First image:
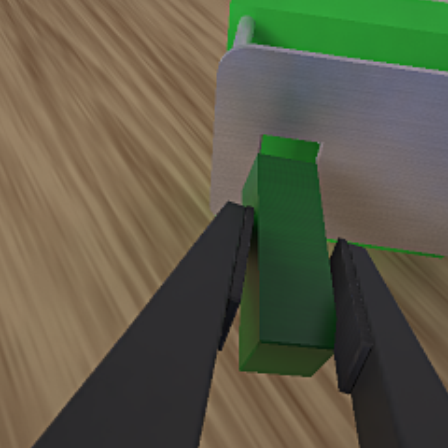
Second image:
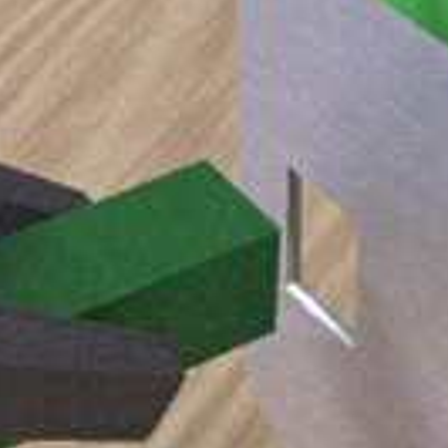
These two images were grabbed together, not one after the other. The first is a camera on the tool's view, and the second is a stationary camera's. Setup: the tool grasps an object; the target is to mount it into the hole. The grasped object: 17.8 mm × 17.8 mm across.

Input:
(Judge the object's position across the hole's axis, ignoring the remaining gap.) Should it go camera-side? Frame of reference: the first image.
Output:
No.

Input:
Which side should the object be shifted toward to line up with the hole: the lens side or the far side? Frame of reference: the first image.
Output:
the far side

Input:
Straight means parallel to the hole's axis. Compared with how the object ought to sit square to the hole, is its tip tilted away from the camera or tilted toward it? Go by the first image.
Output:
Toward it

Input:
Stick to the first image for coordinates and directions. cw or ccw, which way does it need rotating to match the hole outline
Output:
ccw

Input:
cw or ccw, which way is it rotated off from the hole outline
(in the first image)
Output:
cw

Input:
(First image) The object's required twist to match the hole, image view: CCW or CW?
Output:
CCW

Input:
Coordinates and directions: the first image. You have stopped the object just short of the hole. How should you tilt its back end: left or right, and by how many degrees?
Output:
Left, 7°

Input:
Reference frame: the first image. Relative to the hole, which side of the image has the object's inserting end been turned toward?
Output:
Left

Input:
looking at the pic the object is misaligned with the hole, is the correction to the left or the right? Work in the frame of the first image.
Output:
to the right
